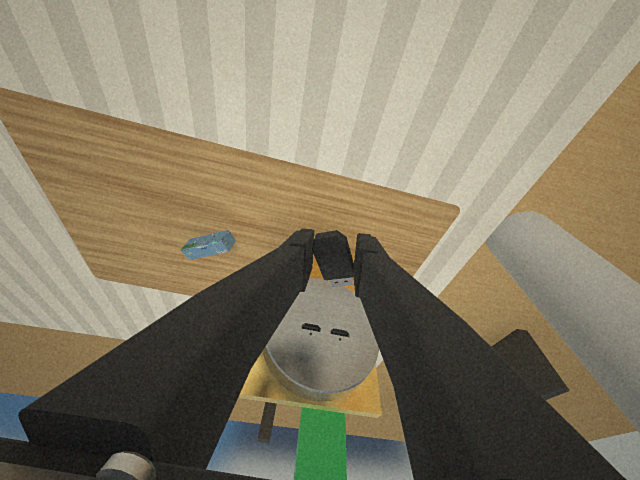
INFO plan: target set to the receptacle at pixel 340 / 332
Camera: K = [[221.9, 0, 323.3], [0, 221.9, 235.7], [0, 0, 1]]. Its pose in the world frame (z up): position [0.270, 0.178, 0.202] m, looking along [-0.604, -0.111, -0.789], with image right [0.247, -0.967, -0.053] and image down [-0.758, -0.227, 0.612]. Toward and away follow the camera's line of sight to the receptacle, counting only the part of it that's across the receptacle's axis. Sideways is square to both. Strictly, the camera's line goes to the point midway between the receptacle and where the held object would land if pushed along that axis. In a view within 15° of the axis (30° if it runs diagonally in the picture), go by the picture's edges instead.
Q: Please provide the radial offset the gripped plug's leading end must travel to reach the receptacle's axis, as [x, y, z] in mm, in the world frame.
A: [0.0, -12.2, 6.7]

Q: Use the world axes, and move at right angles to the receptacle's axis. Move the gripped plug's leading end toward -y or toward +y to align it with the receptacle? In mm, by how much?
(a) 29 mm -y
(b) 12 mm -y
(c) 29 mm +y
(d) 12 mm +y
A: b

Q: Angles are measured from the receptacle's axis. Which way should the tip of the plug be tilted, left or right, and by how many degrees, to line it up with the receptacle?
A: Left, 28 degrees

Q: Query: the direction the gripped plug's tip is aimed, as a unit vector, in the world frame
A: [-0.86, -0.50, 0.02]

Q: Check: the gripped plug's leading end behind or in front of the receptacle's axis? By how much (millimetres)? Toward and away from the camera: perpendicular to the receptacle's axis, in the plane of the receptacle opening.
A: 1 mm behind

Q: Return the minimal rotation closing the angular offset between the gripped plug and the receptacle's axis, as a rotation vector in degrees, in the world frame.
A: [0, -1, -30]
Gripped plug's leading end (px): (342,283)
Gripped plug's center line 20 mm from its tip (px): (335,261)
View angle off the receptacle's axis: 33°
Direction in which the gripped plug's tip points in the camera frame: [0.27, 0.78, 0.56]
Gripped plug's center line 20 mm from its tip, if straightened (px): (352,262)
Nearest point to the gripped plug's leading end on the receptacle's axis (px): (361,295)
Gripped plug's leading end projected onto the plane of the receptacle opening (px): (324,321)
